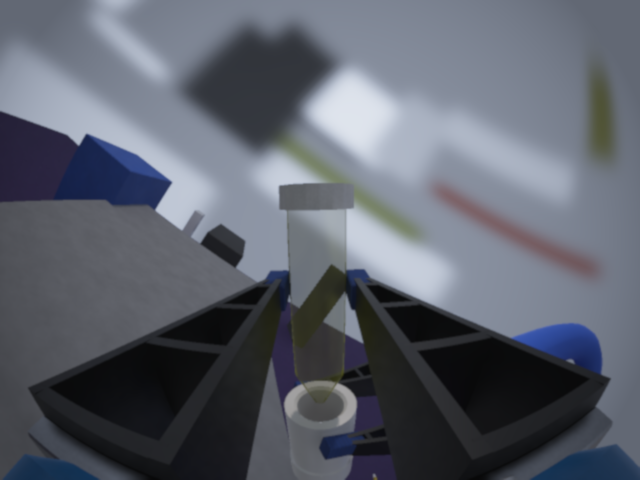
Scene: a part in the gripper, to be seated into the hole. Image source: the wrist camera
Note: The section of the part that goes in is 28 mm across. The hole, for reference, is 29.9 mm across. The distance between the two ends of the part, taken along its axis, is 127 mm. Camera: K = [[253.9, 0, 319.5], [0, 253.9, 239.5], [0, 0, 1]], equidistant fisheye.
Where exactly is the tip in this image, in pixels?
(320, 399)

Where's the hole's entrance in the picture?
(320, 402)

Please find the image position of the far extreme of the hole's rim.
(320, 387)

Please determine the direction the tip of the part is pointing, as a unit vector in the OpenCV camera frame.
[0.01, 0.99, 0.16]

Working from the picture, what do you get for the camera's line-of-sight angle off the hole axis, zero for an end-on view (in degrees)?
44

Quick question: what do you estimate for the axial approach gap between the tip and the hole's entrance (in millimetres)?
2.3

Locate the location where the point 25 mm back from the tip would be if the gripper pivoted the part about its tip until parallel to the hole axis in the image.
(319, 370)

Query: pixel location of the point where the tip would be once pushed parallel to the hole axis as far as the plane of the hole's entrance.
(320, 402)
